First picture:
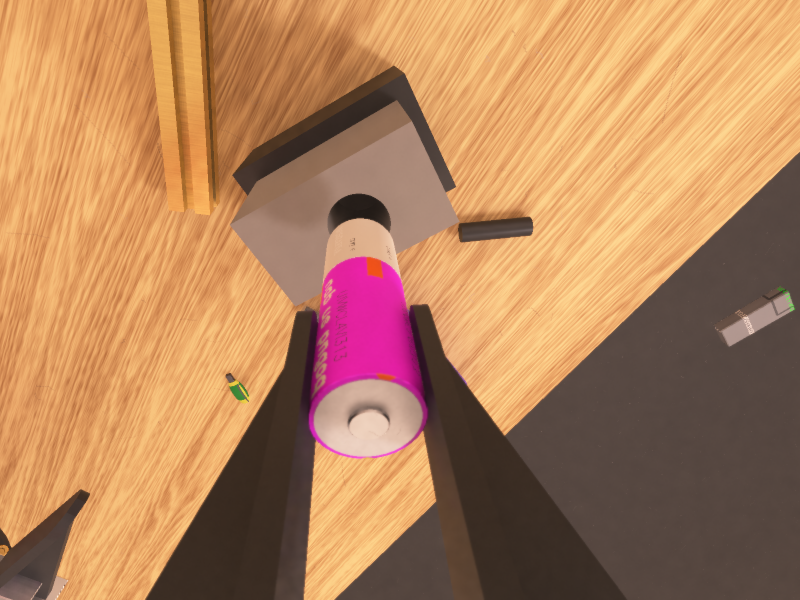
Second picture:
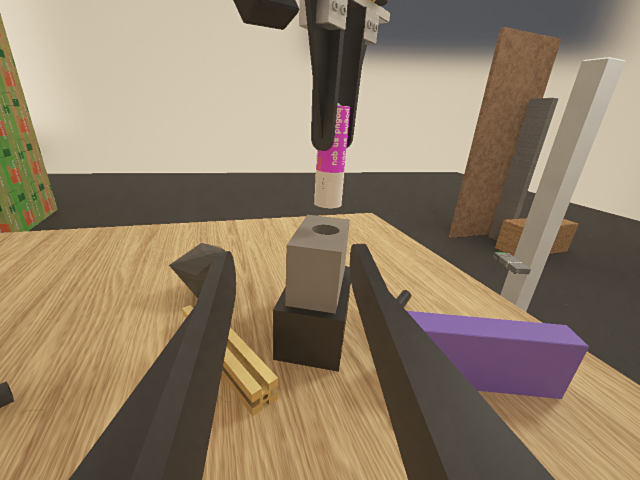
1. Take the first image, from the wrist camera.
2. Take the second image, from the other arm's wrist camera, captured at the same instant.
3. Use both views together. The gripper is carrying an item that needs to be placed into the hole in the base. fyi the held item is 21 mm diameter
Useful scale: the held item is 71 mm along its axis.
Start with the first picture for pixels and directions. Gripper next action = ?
It's lined up and straight, so slide it straight in.
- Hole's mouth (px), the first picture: (359, 224)
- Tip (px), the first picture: (360, 249)
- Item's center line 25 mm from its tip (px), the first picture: (362, 290)
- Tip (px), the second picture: (327, 204)
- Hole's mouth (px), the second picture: (325, 229)
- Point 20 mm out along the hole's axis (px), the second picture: (327, 205)
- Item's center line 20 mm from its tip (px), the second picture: (329, 178)
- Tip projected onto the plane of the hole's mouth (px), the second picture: (325, 229)
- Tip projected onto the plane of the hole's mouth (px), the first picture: (359, 224)
